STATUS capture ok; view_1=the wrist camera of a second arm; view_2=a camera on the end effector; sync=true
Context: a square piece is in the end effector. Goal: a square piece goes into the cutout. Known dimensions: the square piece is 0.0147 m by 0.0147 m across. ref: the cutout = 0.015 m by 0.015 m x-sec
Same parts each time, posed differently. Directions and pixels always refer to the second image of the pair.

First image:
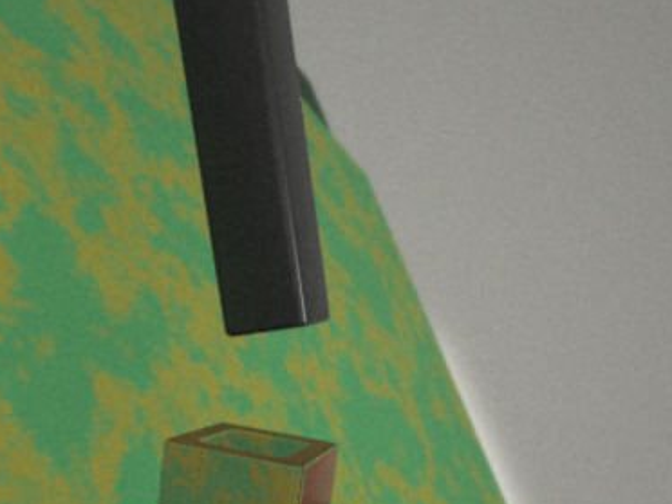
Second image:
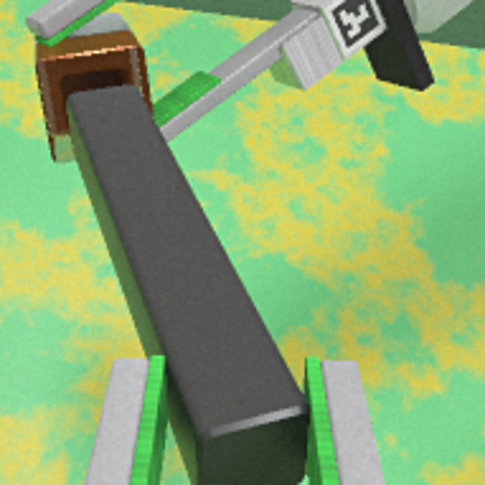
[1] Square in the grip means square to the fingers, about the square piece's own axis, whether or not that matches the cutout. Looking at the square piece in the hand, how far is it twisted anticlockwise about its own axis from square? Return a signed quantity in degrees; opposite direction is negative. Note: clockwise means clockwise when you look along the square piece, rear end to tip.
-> 0
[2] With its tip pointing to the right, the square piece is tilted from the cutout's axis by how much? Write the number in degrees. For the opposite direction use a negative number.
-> -7
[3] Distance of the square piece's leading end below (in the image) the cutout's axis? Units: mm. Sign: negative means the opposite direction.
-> -2.0
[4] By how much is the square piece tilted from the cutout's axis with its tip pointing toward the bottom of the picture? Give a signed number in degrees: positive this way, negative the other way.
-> -13
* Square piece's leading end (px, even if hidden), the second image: (104, 119)
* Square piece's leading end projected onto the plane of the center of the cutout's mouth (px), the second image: (97, 96)
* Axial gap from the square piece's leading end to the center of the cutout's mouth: 20.0 mm

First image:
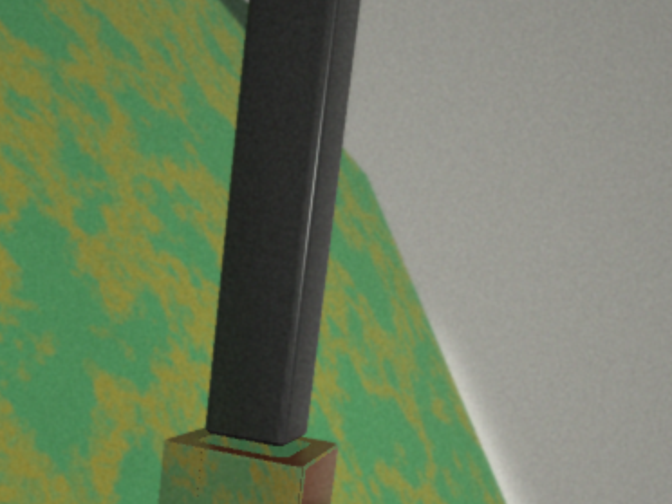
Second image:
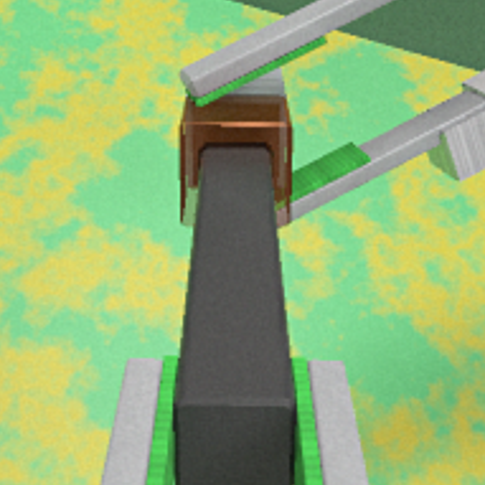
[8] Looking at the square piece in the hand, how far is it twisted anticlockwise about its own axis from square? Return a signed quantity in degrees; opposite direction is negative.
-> 0
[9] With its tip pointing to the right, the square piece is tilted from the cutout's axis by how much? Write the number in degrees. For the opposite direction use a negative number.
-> 0
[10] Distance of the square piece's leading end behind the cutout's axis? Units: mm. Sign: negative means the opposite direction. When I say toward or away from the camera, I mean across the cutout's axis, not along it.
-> 0.0
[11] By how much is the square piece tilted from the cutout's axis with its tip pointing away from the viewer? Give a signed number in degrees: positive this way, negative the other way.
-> 0
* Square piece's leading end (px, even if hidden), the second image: (235, 179)
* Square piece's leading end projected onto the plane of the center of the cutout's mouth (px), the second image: (235, 177)
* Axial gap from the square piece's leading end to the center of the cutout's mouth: 1.3 mm

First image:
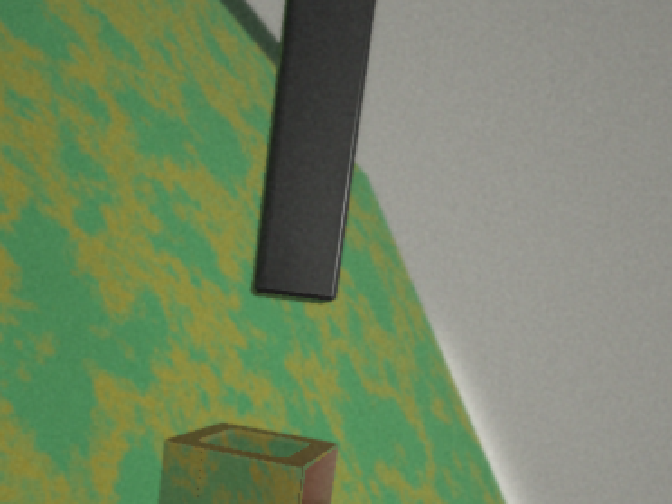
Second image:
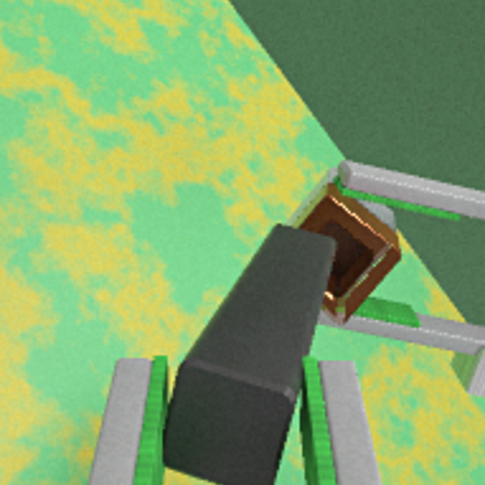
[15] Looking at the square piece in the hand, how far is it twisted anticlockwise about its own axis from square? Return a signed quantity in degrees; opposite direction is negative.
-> -14
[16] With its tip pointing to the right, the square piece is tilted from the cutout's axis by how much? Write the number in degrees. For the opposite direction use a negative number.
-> 2
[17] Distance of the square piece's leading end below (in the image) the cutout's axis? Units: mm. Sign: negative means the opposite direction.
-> -6.0
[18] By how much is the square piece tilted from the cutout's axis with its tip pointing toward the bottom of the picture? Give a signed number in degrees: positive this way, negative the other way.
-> 1
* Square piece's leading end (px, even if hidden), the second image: (298, 261)
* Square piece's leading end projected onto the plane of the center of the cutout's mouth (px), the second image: (305, 236)
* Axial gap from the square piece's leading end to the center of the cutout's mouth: 25.6 mm

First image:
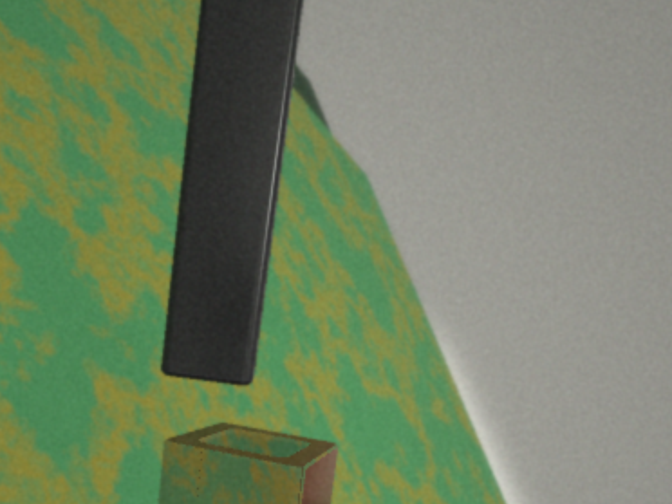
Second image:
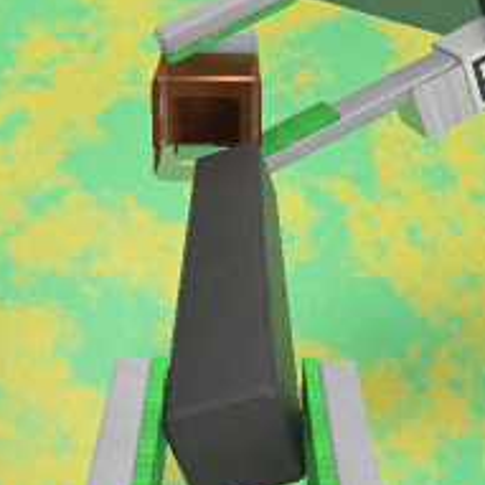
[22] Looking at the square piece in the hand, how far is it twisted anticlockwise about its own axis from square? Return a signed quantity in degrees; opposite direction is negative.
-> 19
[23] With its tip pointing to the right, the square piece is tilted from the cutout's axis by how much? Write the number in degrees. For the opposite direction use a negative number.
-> 0
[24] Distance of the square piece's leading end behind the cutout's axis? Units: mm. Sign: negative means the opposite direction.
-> 6.8
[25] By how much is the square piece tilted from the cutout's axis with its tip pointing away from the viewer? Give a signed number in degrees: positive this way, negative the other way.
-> 1
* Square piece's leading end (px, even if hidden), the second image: (235, 179)
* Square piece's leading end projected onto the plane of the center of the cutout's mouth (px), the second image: (235, 160)
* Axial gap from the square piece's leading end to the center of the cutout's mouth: 10.9 mm
